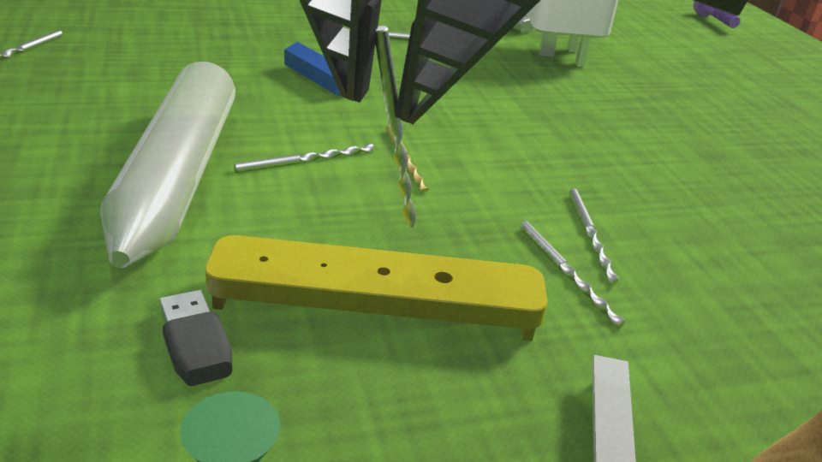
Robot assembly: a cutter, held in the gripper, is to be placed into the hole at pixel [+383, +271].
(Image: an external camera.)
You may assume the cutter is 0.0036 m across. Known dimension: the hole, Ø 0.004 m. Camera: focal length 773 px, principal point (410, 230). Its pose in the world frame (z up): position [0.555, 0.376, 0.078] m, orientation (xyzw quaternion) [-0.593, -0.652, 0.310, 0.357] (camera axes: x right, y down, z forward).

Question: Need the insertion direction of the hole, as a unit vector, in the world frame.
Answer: [0.00, 0.00, -1.00]
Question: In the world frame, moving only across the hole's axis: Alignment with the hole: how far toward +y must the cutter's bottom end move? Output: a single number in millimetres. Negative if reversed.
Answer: -6.4
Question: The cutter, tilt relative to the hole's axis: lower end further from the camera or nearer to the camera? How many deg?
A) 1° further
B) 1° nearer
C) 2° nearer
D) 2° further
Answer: D
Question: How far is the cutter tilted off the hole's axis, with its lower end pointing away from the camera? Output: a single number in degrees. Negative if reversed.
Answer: +2
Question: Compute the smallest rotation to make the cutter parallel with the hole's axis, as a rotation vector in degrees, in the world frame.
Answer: [-13, -2, 0]
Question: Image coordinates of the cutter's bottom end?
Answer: (411, 224)
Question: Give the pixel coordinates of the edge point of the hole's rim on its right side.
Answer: (390, 272)
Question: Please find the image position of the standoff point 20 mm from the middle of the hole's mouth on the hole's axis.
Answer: (389, 214)
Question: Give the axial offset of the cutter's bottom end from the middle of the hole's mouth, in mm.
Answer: 17.3 mm
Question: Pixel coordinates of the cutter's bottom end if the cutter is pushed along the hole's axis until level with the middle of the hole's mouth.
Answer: (405, 272)
